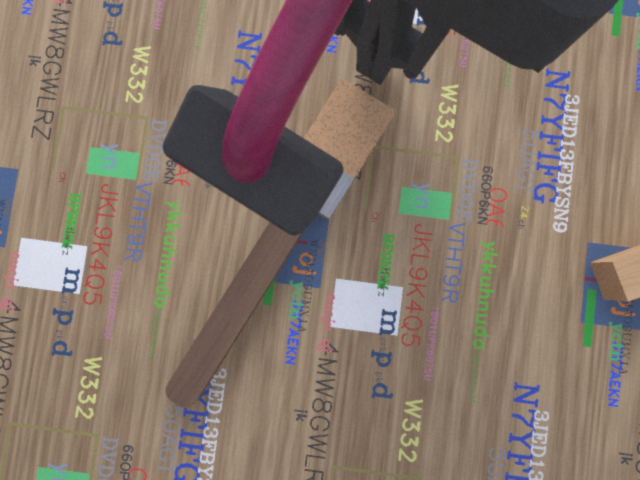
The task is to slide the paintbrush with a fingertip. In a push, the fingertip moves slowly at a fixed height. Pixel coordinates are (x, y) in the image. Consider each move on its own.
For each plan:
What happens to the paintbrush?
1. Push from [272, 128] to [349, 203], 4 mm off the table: It slides, and turns clockwise by about 25° (seen from above).
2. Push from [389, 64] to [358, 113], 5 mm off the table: It slides along with almost no turn.
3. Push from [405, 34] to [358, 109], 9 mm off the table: It slides along with almost no turn.
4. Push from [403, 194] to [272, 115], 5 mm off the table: It slides, and turns counterclockwise by about 35° (seen from above).
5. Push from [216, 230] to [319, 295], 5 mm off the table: It slides, and turns counterclockwise by about 35° (seen from above).
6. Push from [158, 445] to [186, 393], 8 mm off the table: It slides along with almost no turn.
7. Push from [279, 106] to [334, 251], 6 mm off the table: It slides, and turns clockwise by about 25° (seen from above).
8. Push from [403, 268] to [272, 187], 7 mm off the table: It slides, and turns counterclockwise by about 25° (seen from above).
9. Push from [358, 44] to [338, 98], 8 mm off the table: It slides along with almost no turn.
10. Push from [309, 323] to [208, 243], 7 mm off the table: It slides, and turns clockwise by about 30° (seen from above).
